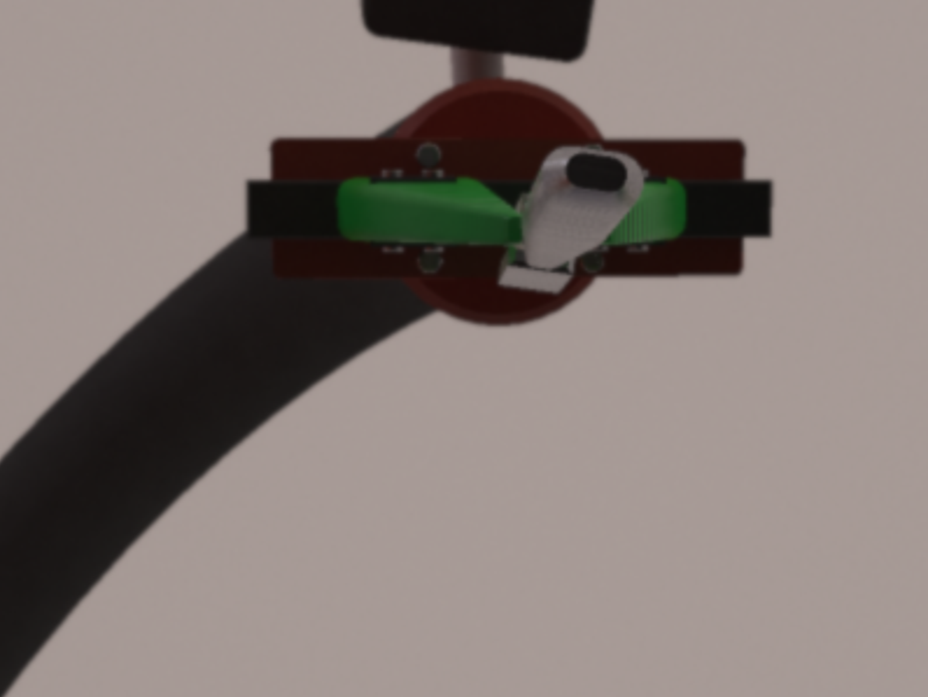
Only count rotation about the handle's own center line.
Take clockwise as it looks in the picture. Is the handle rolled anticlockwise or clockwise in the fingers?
Clockwise
